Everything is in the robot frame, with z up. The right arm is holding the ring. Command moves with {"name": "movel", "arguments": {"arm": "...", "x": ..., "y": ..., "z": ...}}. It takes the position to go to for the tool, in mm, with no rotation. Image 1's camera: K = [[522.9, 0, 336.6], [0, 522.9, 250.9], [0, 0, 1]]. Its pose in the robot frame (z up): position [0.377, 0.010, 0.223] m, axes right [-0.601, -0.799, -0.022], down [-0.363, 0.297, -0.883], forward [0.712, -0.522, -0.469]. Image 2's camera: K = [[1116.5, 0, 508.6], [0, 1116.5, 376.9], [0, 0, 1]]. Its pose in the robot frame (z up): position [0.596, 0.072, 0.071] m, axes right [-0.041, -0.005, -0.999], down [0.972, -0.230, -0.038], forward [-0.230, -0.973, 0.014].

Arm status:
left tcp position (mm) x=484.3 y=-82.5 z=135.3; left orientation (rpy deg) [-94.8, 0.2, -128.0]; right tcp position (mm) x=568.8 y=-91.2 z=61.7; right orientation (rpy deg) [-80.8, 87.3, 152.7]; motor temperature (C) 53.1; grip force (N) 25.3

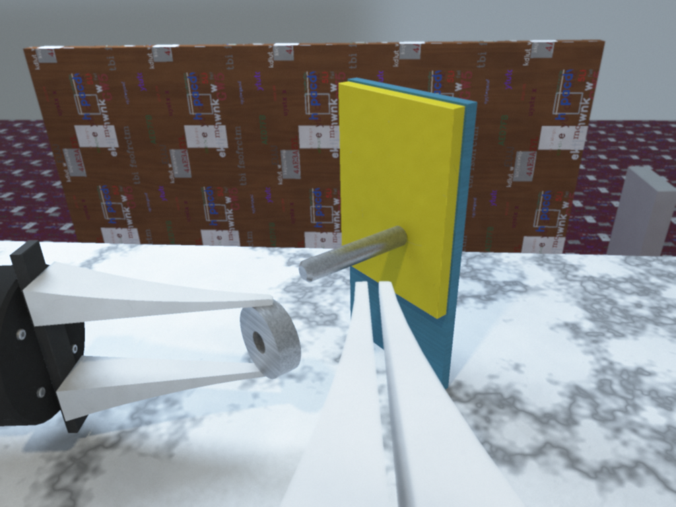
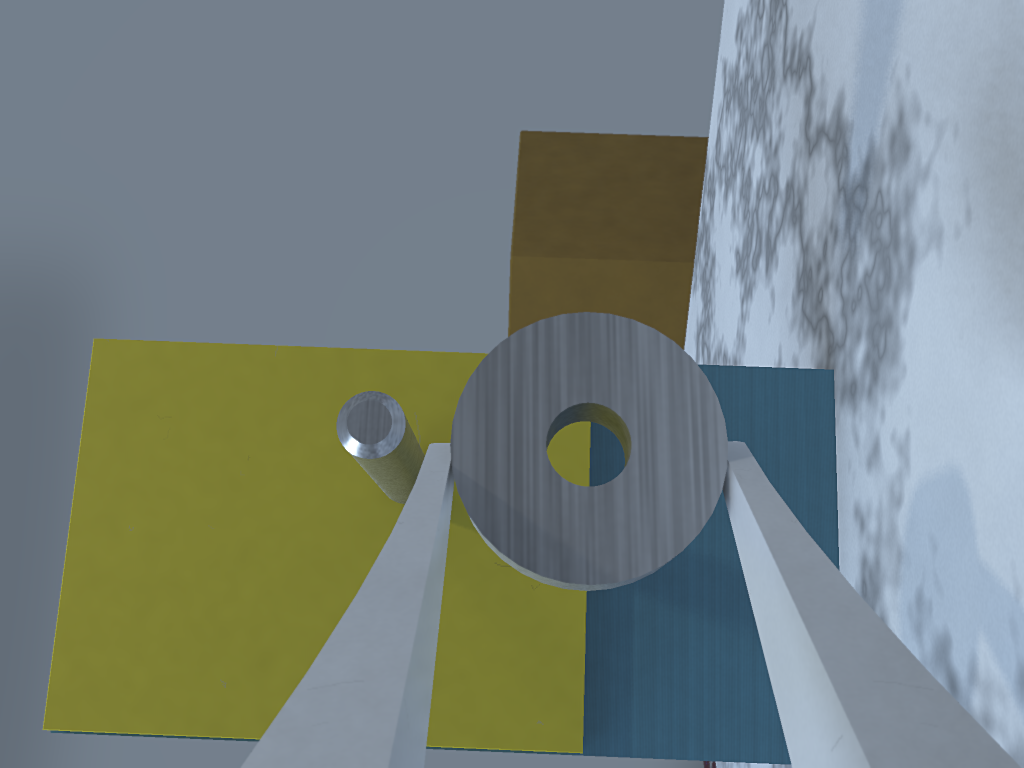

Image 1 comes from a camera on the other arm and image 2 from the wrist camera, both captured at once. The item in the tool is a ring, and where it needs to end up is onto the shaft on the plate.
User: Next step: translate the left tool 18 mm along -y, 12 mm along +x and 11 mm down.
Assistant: {"name": "movel", "arguments": {"arm": "left", "x": 496.3, "y": -100.5, "z": 124.3}}
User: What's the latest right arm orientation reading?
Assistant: [-80.8, 87.3, 152.7]
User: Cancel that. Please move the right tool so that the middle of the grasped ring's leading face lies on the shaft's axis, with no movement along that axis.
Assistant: {"name": "movel", "arguments": {"arm": "right", "x": 562.1, "y": -91.2, "z": 96.2}}
